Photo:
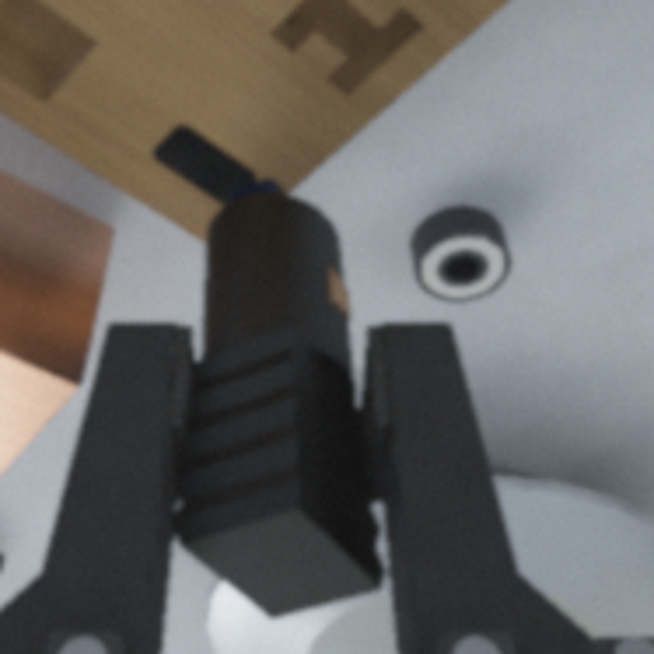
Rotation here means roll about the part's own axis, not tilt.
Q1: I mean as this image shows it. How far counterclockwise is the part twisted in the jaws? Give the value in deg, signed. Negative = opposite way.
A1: 28.6
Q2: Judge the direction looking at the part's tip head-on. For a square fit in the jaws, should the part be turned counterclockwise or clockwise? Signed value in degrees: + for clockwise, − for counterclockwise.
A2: -28.6
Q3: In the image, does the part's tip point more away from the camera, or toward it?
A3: away
